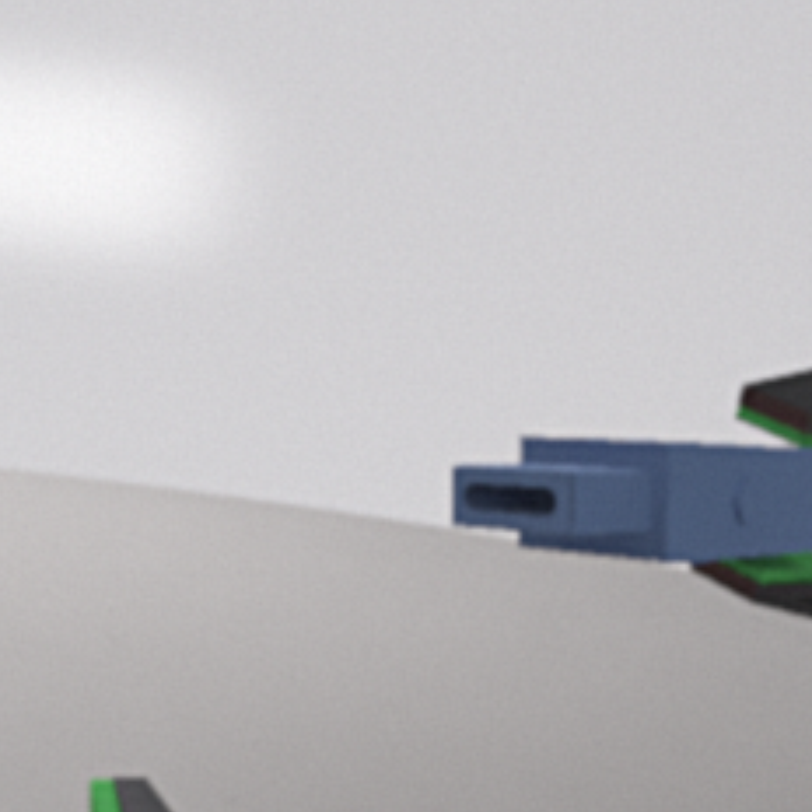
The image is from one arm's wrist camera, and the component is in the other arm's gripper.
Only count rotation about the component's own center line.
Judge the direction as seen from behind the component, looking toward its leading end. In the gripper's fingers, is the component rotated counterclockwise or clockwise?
clockwise
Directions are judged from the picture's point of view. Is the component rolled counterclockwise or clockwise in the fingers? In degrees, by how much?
18 deg counterclockwise
